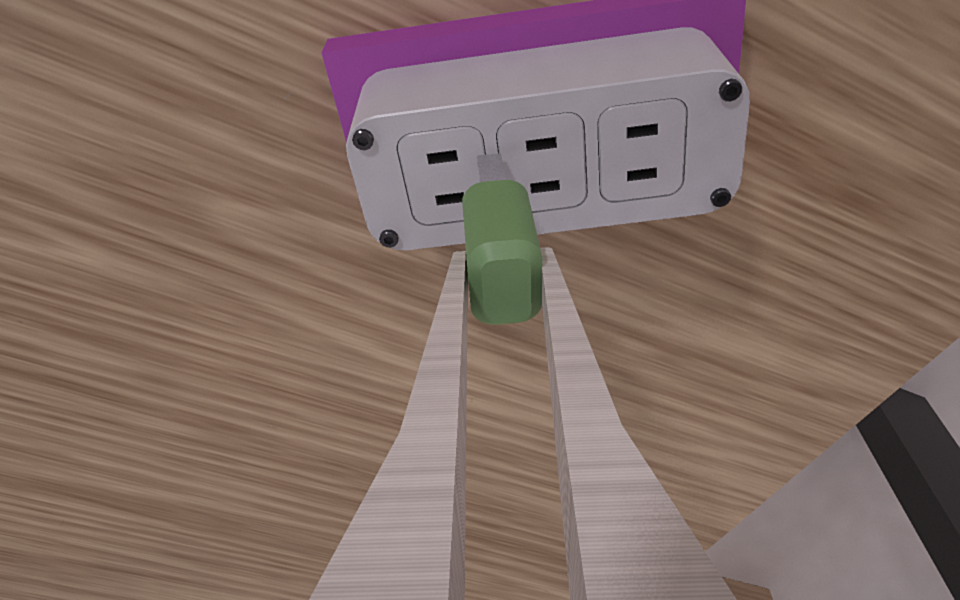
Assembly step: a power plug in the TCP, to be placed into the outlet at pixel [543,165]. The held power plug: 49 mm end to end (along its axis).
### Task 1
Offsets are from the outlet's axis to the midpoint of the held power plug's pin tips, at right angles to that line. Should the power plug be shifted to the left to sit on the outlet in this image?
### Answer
No

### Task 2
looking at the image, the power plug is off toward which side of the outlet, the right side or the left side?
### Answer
the left side

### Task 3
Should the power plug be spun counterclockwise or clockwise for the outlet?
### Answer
Counterclockwise

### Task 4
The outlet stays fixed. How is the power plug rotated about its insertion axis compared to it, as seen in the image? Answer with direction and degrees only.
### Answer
clockwise 5 degrees

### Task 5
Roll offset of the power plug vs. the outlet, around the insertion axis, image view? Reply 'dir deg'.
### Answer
cw 5

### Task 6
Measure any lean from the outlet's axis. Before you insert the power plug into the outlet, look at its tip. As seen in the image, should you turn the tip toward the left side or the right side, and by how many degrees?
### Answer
The right side, 3 degrees

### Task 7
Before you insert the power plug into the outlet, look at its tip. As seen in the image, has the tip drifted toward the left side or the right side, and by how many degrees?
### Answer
The left side, 3 degrees
